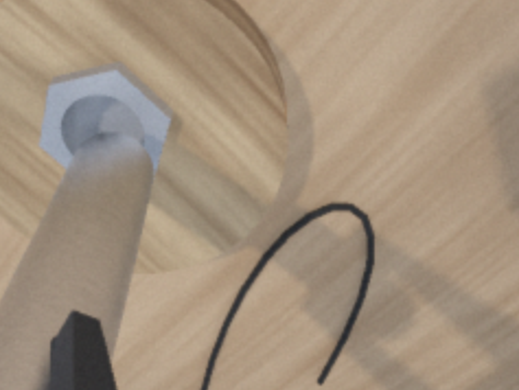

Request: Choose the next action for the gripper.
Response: Tilt the grasped pipe's rear end 9 degrees away from the camera, pivoting on its leading end. Shift the grasped pipe 6.3 mm left and 2.1 mm toward the camera. Then guide it straight in.
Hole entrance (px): (102, 133)
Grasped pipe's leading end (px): (112, 171)
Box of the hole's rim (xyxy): [60, 94, 144, 170]
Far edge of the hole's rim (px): (89, 166)
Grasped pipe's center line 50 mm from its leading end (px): (80, 262)
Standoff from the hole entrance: 12.9 mm
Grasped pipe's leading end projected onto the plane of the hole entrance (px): (121, 148)
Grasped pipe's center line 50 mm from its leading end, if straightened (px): (66, 291)
